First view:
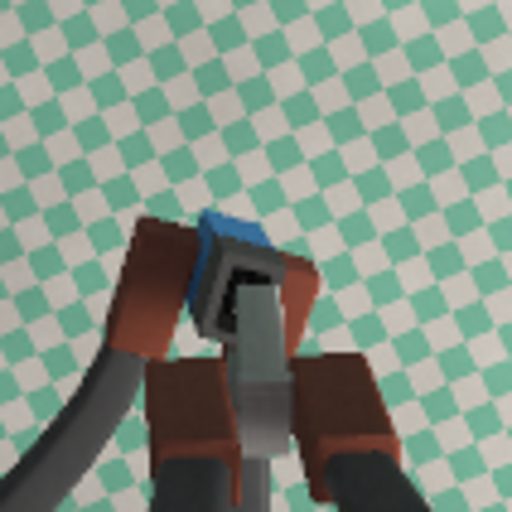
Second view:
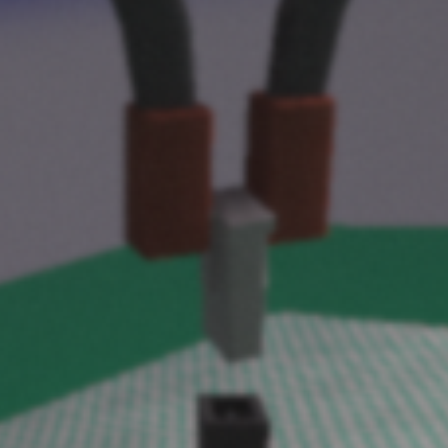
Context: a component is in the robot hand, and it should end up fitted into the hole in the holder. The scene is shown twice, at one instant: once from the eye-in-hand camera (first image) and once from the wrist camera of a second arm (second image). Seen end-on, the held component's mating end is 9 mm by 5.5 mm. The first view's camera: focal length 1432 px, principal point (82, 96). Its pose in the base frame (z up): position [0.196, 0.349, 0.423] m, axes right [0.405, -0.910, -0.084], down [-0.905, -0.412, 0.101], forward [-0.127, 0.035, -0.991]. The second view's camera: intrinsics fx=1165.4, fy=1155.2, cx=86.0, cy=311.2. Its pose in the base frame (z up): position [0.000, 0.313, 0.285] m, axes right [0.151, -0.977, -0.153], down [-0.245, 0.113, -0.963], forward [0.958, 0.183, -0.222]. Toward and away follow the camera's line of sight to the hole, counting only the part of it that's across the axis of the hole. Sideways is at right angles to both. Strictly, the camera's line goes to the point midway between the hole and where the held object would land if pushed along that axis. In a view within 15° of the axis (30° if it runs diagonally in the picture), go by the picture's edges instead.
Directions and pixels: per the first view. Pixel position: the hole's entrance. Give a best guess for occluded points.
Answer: (243, 302)
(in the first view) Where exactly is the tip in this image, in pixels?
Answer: (257, 312)
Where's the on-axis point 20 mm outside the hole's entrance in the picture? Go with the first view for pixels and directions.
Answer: (269, 352)
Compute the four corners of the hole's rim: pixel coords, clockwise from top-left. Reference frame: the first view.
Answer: (232, 264), (273, 275), (253, 339), (213, 328)
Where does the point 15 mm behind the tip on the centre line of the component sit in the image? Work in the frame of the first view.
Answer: (262, 384)
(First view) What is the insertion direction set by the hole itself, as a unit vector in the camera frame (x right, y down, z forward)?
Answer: [-0.05, -0.16, 0.99]
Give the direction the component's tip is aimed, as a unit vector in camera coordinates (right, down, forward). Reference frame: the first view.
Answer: [0.07, -0.43, 0.90]
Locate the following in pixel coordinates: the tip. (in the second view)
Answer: (232, 344)
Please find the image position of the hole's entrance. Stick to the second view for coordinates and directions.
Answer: (232, 407)
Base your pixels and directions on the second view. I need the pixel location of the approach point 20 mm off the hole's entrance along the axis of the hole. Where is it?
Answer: (235, 267)
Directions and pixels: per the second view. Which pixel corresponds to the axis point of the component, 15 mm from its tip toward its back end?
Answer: (234, 250)
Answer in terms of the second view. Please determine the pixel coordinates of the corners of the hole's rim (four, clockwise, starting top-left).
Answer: (208, 396), (249, 396), (257, 418), (214, 418)
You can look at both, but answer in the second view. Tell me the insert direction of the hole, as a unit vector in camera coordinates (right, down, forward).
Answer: [0.01, 0.97, 0.25]
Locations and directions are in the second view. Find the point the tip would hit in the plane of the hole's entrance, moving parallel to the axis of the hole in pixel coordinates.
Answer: (231, 403)
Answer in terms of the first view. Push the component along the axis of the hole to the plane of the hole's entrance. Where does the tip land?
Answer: (246, 292)
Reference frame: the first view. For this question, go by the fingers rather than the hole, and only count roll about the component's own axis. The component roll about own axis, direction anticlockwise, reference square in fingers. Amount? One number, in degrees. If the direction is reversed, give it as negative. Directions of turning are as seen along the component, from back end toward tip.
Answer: 0.4
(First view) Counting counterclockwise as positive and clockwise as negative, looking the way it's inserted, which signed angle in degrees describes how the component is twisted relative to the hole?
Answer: 18.2°
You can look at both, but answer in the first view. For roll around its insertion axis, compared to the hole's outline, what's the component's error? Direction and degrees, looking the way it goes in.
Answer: Counterclockwise 18.2°
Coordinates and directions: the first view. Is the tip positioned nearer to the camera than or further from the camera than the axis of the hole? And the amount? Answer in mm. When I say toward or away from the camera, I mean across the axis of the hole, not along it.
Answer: Nearer, 1.0 mm
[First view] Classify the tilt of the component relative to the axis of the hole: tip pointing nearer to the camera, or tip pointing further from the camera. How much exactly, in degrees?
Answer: Nearer, 11.3°
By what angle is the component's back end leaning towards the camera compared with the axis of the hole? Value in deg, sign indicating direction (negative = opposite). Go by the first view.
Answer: -11.3
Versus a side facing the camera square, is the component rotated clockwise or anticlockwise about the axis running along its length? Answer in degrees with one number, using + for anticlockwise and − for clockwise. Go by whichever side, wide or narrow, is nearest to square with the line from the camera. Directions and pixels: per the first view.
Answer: -4.0
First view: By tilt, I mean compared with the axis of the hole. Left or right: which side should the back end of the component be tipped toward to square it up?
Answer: Right
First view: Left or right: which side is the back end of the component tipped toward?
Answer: Left
